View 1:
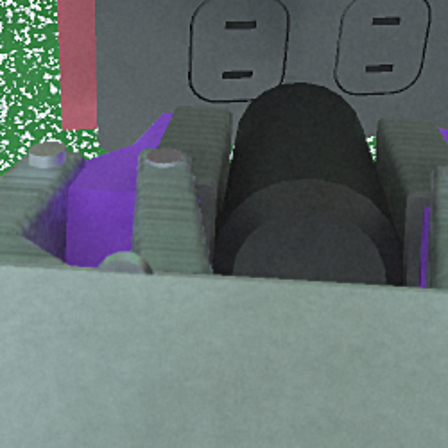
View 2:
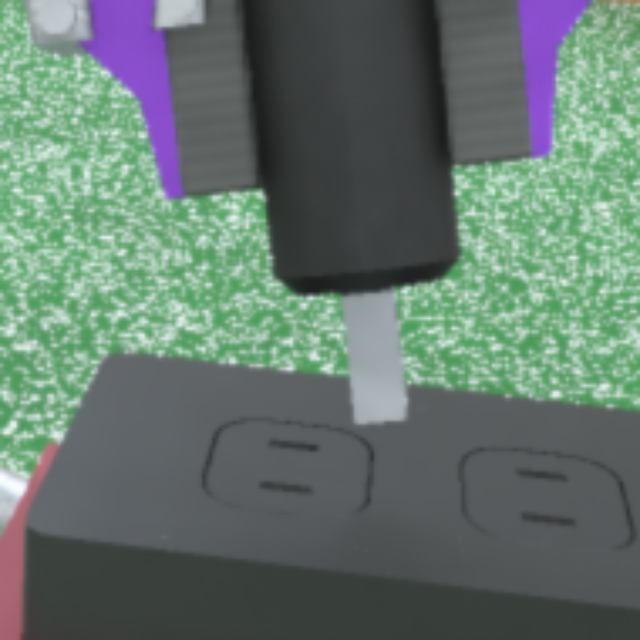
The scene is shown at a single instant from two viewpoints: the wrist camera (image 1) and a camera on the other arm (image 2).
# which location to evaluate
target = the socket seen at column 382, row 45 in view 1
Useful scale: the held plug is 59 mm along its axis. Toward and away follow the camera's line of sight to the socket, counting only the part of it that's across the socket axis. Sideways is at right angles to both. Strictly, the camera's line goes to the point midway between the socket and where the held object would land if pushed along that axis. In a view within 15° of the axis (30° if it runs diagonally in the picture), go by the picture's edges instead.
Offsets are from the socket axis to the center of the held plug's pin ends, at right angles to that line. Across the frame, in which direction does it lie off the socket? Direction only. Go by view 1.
left

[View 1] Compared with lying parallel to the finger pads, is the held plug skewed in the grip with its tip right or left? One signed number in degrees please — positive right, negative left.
0

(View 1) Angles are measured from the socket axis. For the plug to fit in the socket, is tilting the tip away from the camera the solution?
No

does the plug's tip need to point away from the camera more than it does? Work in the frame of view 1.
no
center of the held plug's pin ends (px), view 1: (297, 107)
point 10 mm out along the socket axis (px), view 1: (398, 69)
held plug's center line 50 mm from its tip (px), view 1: (306, 243)
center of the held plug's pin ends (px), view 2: (382, 417)
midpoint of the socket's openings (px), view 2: (544, 496)
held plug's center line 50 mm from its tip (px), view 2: (340, 19)
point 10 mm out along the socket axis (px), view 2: (556, 428)
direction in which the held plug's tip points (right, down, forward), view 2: [0.11, 0.99, 0.07]
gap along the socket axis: 12.0 mm
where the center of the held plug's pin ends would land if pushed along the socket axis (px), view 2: (372, 500)
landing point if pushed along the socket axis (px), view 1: (285, 75)
